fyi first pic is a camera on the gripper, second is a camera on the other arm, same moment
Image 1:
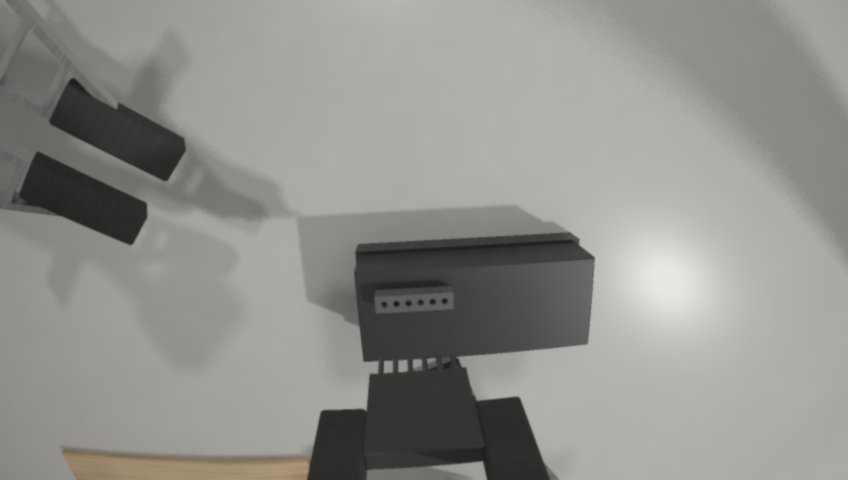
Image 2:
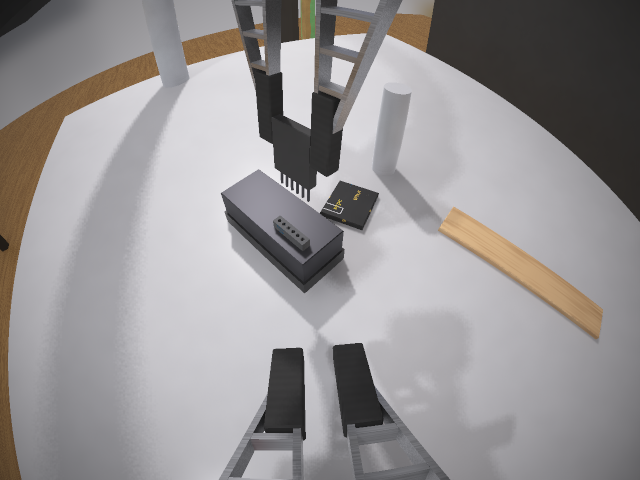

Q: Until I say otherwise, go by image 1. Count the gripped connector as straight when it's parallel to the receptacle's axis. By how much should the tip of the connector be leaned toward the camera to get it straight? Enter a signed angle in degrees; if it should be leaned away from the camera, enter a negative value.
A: -4°
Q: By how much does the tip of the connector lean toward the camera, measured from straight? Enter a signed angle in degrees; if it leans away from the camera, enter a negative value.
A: 4°
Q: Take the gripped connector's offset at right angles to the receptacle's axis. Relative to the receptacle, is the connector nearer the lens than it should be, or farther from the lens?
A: Farther
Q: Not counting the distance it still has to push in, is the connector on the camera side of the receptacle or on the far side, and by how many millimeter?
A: On the far side, 4.7 mm.
